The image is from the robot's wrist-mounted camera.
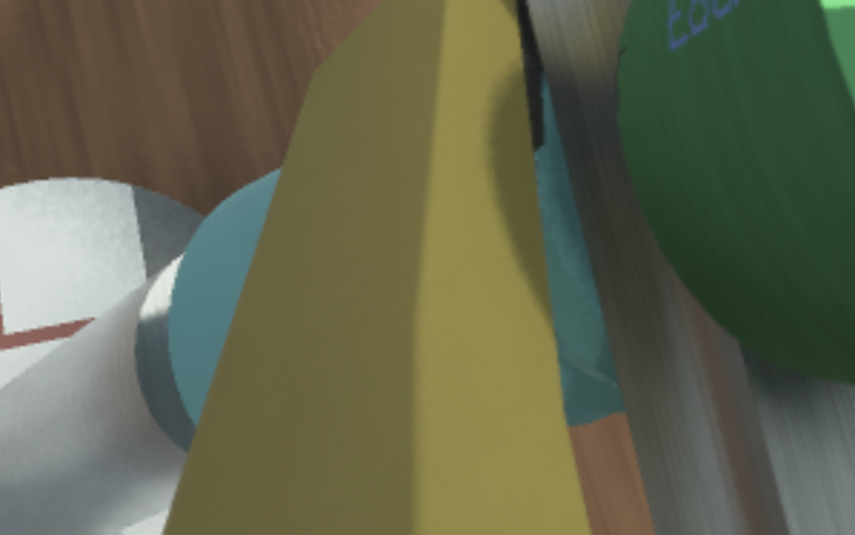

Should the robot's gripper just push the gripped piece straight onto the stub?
Not yet. Tilt the gripped piece's rear end 4 deg toward the top of the picture and 4 deg toward the viewer, pivoting on its leading end. Move the gripped piece 1.3 mm toward the top of the picture and 4.6 mm away from the viewer. Then slide it straight on.
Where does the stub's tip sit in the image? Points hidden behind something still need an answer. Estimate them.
(242, 348)
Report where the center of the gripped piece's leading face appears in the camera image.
(306, 328)
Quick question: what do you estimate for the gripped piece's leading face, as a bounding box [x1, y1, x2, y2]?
[166, 175, 432, 494]
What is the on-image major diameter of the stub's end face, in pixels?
232 px
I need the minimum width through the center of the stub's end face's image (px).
207 px
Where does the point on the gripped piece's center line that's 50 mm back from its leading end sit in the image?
(659, 190)
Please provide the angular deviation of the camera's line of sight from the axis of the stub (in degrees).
24 deg
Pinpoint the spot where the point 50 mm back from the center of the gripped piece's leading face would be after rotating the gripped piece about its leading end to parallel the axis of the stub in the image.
(601, 162)
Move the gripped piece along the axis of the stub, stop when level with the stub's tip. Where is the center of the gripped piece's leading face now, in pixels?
(209, 383)
